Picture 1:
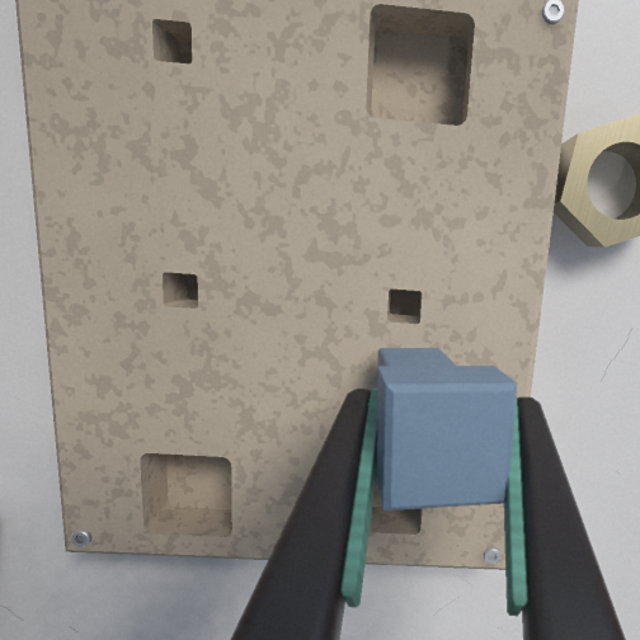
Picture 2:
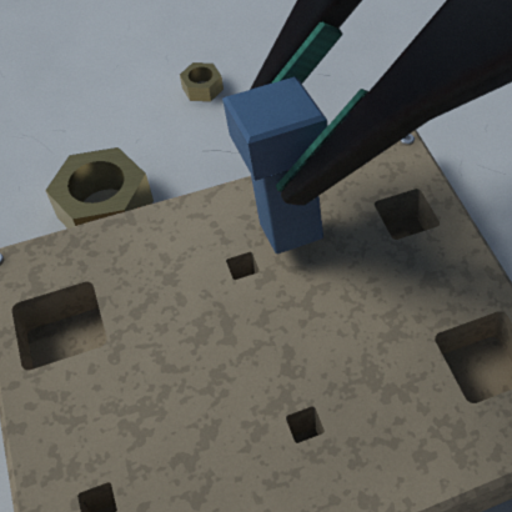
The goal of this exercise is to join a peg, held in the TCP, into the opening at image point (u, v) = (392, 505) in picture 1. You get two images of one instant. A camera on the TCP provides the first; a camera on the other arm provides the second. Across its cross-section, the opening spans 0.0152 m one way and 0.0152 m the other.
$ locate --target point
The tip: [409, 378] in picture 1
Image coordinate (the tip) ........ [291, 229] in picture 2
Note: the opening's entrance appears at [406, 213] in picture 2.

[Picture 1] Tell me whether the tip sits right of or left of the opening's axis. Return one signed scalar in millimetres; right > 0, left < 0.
2.2
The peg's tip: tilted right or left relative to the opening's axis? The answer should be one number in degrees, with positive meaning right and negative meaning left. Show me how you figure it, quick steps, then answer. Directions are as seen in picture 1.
Tip at [409, 378]
30 mm back along its center line: [435, 422]
If it were straight, that would be at [407, 423]
The difference has a component of 27.6 px right
At about 5.91 px/mm, that's 27.6 / 5.91 = 4.7 mm
Its tail end leans asin(4.7 / 30) = 9° that way, so its tip points left
So: -9
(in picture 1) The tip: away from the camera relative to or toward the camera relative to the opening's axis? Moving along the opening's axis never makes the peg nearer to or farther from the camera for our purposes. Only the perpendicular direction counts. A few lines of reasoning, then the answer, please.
Picture 1: tip at [409, 378], opening at [392, 505]
Picture 2: tip at [291, 229], opening at [406, 213]
Let g be the gap along the axis, d the offset away from picture 1's camera, and s the offset to the right in picture 1
s ≈ 2.2 mm
In picture 1 it looks -27.6 mm out along the axis: 0.46 g + 0.89 d - 0.01 s = -27.6
In picture 2 it looks -31.0 mm across the axis (right is positive): 0.87 d - 0.5 s = -31.0
Solving: g = 6.5 mm, d = -34.4 mm
So: Toward
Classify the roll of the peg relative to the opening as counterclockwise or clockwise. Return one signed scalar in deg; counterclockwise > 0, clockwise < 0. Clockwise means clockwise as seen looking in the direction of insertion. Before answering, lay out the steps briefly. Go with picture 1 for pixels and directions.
Across its tip, its midline runs from [377, 379] to [439, 378]
Matched to the opening, that would run from [377, 378] to [439, 379]
So it's rolled about 2° counterclockwise
So: 2
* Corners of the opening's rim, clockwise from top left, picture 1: [362, 476], [424, 479], [420, 534], [360, 532]
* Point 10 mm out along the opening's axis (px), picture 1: [390, 526]
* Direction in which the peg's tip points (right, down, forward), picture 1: [-0.20, -0.23, 0.95]
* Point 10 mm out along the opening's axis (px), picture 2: [409, 191]
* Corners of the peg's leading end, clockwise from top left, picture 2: [258, 221], [305, 206], [324, 237], [276, 254]
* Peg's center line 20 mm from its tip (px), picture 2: [283, 175]
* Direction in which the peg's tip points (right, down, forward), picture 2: [0.04, 0.72, 0.69]
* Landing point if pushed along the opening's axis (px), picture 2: [292, 243]
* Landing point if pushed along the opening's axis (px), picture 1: [409, 371]
